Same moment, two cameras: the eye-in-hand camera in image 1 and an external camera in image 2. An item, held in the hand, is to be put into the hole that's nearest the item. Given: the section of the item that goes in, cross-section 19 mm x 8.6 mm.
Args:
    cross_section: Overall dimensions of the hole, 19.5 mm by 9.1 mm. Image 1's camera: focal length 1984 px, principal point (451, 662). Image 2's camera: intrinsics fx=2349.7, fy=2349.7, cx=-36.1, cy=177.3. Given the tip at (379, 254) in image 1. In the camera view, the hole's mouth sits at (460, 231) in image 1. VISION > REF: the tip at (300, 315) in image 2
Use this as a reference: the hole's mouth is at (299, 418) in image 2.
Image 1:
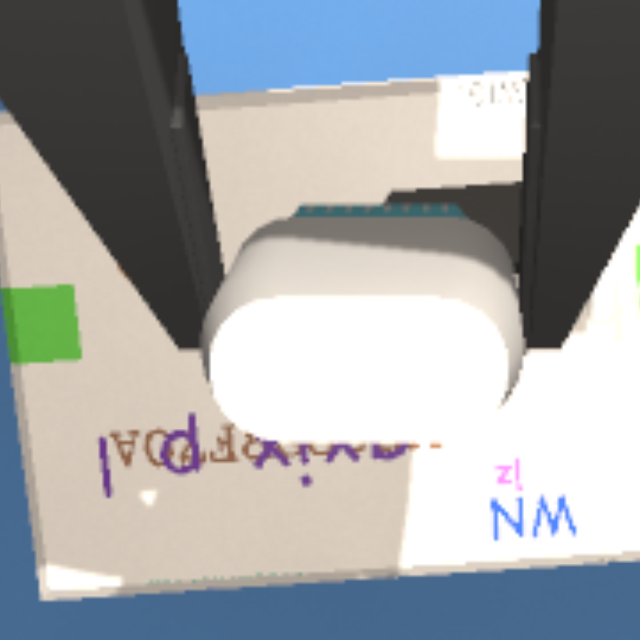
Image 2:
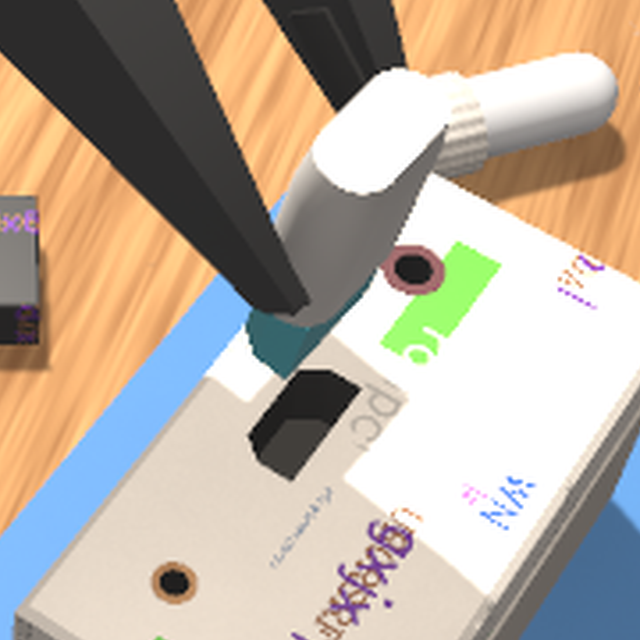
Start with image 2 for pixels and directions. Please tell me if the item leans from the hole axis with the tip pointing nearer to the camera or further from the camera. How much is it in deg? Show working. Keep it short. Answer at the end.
Tip at (300, 315)
30 mm back along its center line: (358, 185)
If it were straight, that would be at (331, 169)
The difference has a component of 8.3 px nearer to the camera
At about 6.48 px/mm, that's 8.3 / 6.48 = 1.3 mm
Its rear end leans asin(1.3 / 30) = 2° that way, so its tip points further from the camera
Answer: further, 2°
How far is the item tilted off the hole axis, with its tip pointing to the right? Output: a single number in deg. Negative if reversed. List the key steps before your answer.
Tip at (300, 315)
30 mm back along its center line: (358, 185)
If it were straight, that would be at (331, 169)
The difference has a component of 28.9 px to the right
At about 8.51 px/mm, that's 28.9 / 8.51 = 3.4 mm
Its rear end leans asin(3.4 / 30) = 7° that way, so its tip points to the left
Answer: -7
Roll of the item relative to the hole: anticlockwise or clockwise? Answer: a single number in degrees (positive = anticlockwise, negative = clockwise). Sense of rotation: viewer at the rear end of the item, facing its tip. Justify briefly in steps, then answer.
Across its tip, its midline runs from (274, 295) to (327, 335)
Matched to the hole, that would run from (272, 296) to (328, 333)
So it's rolled about 4° clockwise
Answer: -4
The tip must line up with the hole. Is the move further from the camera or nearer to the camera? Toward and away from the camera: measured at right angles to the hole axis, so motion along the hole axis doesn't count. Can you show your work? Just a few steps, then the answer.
Tip at (300, 315), hole at (299, 418)
Gap along the axis ≈ 32.8 mm
Pushed straight in, it lands at (272, 450)
Its miss has a component of 37.1 px nearer to the camera
Scale that way ≈ 5.96 px/mm
Offset = 37.1 / 5.96 = 6.2 mm
Answer: further
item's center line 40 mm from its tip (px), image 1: (359, 366)
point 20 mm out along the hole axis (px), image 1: (459, 244)
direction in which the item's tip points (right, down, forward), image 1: [0.00, -0.38, 0.92]
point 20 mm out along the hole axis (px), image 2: (318, 338)
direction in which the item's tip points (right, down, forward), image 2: [-0.11, 0.56, 0.82]
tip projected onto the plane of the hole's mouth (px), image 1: (393, 232)
